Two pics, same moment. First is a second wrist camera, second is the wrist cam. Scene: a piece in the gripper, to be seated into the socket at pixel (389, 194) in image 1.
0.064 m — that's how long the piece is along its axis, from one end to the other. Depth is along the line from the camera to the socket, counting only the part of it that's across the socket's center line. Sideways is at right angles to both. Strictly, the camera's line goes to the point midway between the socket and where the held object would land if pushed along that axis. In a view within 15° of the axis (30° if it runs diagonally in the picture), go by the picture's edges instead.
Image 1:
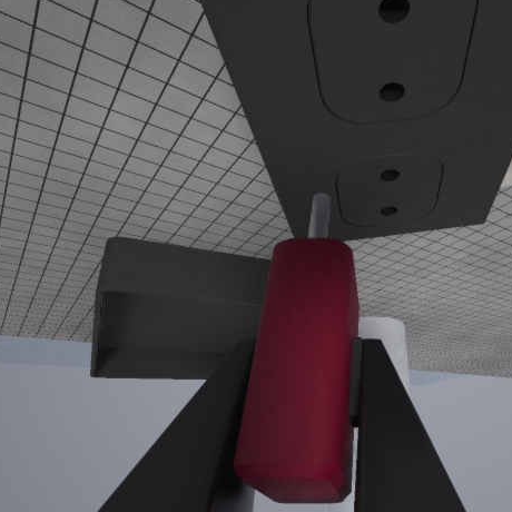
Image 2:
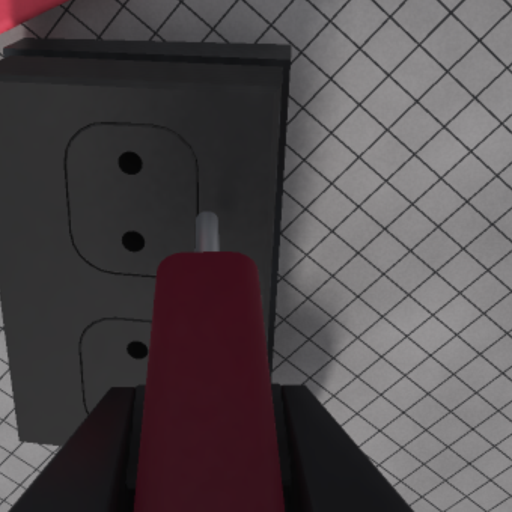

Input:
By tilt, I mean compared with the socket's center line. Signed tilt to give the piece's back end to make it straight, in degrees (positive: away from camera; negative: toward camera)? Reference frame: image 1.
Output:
+11°

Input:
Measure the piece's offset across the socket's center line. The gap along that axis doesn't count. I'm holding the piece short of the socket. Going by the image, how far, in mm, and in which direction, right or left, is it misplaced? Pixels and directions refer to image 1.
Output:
18 mm, left

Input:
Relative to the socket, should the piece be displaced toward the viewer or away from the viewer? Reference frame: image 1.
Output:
Away from the viewer

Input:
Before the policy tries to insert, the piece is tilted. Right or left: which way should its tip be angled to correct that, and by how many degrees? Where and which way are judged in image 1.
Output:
Left, 8 degrees

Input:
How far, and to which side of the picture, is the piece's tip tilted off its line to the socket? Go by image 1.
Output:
8° to the right
